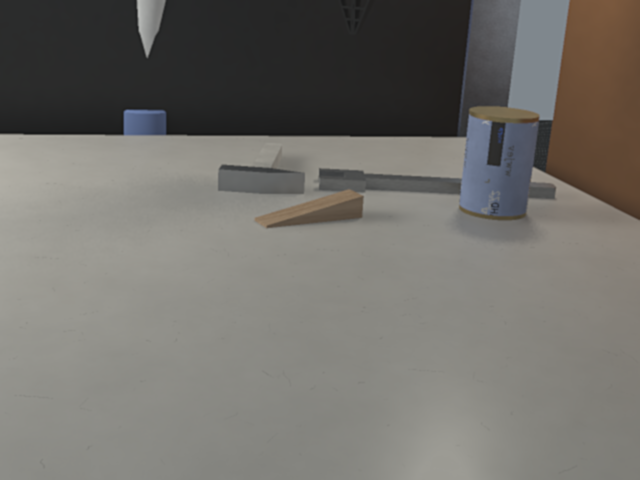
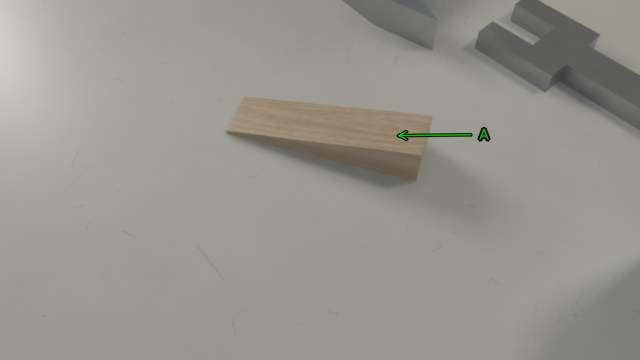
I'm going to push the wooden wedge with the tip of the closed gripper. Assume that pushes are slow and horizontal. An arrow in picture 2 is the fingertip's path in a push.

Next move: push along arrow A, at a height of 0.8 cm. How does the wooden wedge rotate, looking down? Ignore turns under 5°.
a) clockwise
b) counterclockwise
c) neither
c

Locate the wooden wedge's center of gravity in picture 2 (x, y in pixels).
(350, 135)
